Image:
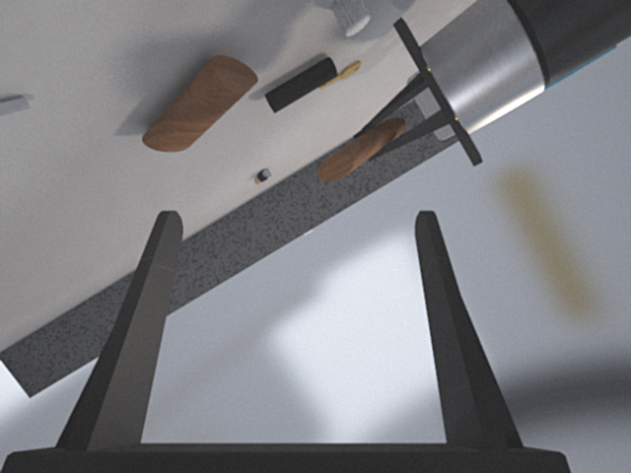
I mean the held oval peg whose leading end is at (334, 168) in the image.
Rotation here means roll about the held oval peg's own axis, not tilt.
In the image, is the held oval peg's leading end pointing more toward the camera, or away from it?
Toward
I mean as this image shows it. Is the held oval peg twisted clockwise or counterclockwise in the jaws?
Clockwise
